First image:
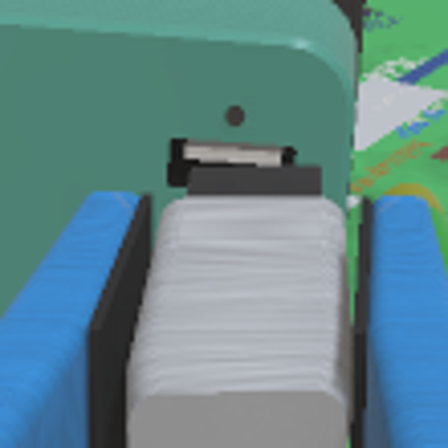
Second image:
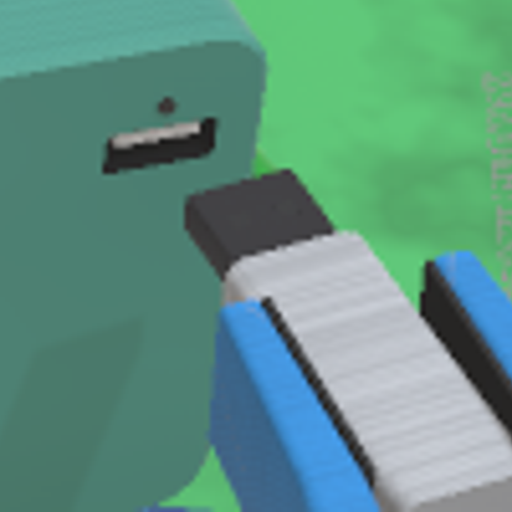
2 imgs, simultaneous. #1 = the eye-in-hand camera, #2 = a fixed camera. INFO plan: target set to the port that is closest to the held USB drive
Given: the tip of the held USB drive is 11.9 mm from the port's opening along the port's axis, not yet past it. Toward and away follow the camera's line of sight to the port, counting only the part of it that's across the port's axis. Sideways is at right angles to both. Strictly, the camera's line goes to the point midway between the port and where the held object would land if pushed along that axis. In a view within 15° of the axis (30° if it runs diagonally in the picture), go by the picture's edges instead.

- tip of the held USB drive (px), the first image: (256,188)
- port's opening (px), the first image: (231,166)
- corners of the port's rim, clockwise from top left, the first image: (169,137), (296,146), (293,195), (166,186)
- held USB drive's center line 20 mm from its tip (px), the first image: (250,269)
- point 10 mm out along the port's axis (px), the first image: (223,202)
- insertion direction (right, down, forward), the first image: [-0.05, -0.18, 0.98]
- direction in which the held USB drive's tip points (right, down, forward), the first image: [-0.09, -0.17, 0.98]
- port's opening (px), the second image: (160,146)
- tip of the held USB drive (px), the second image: (236,196)
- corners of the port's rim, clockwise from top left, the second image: (106,136), (218,116), (212,155), (101,175)
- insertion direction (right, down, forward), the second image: [-0.35, -0.48, 0.81]
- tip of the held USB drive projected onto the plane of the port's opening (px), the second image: (189,123)
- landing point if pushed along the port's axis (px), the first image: (263,147)
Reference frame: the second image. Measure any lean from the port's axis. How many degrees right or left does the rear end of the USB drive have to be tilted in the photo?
2.2° left.
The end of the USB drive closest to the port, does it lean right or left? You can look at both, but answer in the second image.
It leans left.
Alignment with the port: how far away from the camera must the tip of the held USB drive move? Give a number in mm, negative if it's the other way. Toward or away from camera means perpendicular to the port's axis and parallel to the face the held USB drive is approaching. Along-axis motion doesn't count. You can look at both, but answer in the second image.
+0.4
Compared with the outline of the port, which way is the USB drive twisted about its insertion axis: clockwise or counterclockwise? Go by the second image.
It's twisted counterclockwise.
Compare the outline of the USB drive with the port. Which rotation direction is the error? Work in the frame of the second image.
Counterclockwise
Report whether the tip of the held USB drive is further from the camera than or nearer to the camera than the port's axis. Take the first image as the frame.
nearer
